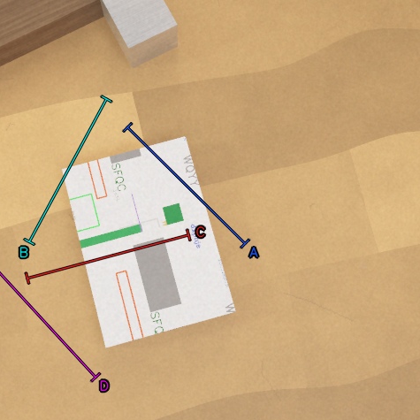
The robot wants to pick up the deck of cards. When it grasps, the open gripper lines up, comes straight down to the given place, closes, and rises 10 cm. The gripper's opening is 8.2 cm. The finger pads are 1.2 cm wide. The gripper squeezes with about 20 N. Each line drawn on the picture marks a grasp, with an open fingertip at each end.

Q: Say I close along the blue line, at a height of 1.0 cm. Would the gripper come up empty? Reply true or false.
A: true
